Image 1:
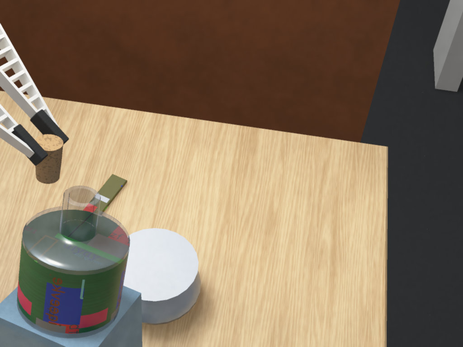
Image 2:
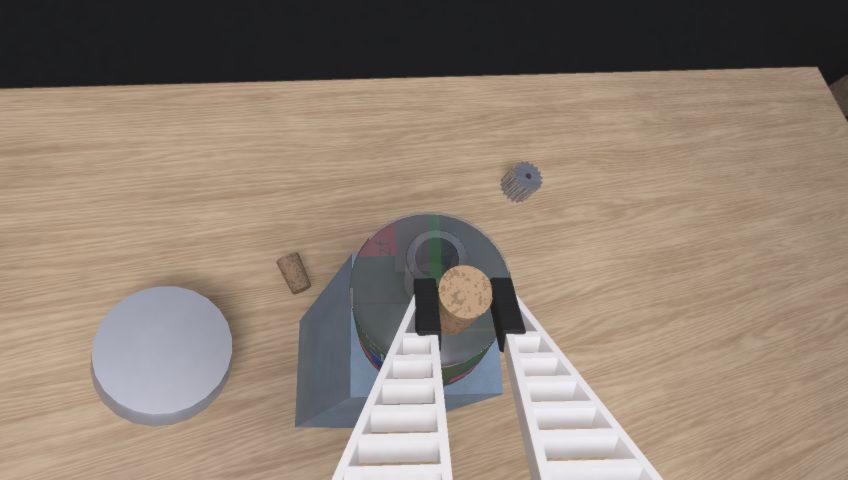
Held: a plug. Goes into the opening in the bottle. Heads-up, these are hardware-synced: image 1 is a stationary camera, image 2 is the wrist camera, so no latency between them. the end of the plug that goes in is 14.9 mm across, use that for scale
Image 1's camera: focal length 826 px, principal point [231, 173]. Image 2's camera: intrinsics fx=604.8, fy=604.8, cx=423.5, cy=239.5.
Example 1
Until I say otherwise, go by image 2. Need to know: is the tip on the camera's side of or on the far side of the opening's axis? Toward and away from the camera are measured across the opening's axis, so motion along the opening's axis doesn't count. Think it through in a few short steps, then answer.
Image 2: tip at [449, 314], opening at [437, 257]
Image 1: tip at [47, 176], opening at [82, 195]
Let g be the gap along the axis, d the offset away from image 2's camera, and s the offset to the right in image 2
s ≈ 8.6 mm
In image 2 it looks -17.2 mm out along the axis: 0.37 g + 0.93 d - 0.05 s = -17.2
In image 1 it looks 8.6 mm out along the axis: 0.83 g - 0.38 d - 0.42 s = 8.6
Solving: g = 5.5 mm, d = -20.2 mm
So: camera's side

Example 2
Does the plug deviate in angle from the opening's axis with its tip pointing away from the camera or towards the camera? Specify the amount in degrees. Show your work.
If it were straight, the plug would be seen about 17° from end-on
It's seen about 19° from end-on
Its tail end leans 19 - 17 = 2° away from the camera, so its tip points towards the camera
So: towards, 2°

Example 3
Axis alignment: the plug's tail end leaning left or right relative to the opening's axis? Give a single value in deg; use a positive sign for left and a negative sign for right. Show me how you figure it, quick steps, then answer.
Tip at [449, 314]
20 mm back along its center line: [462, 296]
If it were straight, that would be at [455, 296]
The difference has a component of 6.8 px right
At about 3.44 px/mm, that's 6.8 / 3.44 = 2.0 mm
Its tail end leans asin(2.0 / 20) = 6° that way, so its tip points left
So: -6

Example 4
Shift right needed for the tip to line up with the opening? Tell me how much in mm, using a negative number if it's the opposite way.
-8.6

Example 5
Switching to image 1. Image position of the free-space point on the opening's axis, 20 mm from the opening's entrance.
[85, 166]

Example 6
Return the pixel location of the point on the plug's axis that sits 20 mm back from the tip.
[48, 148]

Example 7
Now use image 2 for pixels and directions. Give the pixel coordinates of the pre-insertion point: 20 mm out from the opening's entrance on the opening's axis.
[441, 234]

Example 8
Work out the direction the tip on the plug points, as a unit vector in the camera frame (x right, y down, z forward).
[-0.15, 0.38, 0.91]

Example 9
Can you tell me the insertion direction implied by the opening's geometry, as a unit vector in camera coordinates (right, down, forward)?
[-0.05, 0.39, 0.92]

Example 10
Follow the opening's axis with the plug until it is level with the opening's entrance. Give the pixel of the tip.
[447, 319]

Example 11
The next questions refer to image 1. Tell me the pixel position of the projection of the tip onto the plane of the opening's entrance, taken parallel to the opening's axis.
[46, 184]

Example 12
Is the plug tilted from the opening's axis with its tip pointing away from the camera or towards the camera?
away

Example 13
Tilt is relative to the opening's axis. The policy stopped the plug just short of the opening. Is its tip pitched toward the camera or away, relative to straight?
Its tip is pitched away from the camera.
